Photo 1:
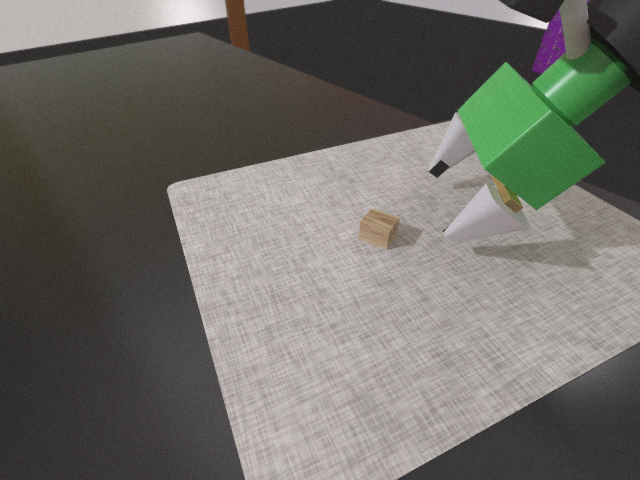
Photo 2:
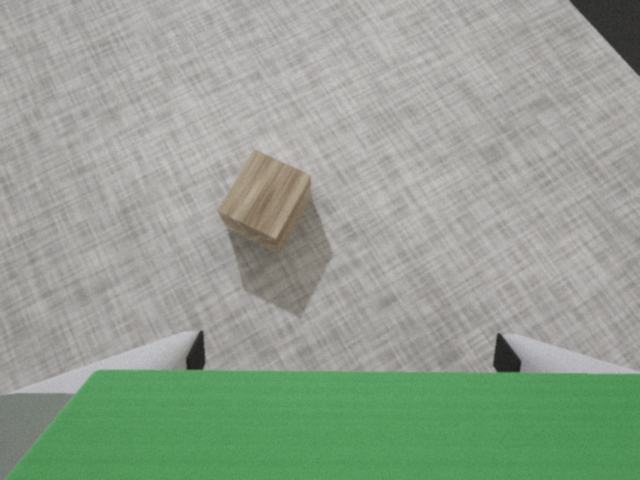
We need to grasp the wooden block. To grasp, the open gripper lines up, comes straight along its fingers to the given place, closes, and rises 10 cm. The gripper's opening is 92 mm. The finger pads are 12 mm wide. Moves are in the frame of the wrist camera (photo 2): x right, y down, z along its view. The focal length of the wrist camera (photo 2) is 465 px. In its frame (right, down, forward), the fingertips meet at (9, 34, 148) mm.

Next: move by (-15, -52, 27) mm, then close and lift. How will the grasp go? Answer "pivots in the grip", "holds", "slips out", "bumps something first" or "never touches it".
holds

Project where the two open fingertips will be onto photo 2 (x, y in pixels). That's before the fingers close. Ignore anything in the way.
(181, 193) and (426, 195)
